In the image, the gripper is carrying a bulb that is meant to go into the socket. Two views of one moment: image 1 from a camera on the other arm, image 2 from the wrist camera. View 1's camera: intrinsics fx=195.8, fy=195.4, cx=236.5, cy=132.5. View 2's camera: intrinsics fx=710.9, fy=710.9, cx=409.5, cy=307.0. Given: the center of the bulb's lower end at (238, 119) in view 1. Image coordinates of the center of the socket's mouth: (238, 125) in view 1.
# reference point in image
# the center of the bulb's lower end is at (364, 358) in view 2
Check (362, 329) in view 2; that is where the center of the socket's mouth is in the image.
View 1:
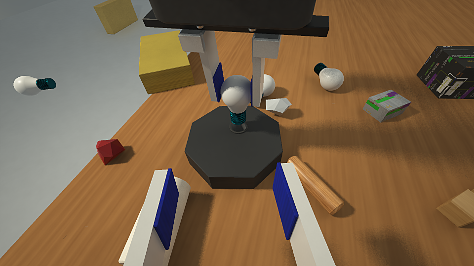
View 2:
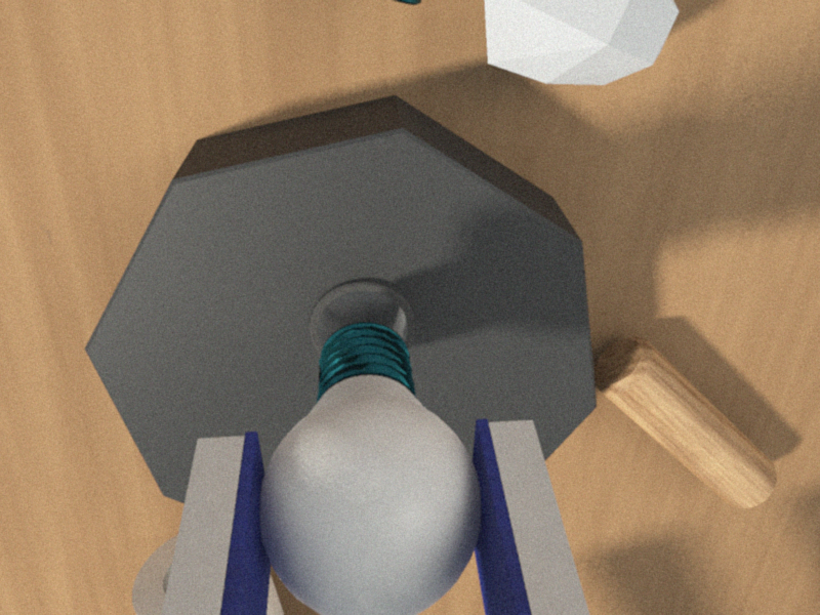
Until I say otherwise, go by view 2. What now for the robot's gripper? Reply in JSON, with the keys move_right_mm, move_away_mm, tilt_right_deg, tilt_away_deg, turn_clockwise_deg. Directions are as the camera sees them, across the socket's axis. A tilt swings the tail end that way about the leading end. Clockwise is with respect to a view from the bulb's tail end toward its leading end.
{"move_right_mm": -0.2, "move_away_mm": -0.1, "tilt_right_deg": -1, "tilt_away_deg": 0, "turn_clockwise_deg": 0}
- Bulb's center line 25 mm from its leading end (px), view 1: (237, 101)
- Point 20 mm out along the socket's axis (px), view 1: (237, 112)
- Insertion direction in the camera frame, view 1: [0.05, 0.67, 0.74]
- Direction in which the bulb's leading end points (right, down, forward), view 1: [0.04, 0.66, 0.75]
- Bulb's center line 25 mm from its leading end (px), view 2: (368, 450)
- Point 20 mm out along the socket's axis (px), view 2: (364, 391)
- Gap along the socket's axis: 9.7 mm
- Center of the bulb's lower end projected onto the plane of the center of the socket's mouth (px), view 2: (364, 329)
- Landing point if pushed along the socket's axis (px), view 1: (238, 126)

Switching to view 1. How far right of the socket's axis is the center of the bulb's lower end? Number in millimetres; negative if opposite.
0.2
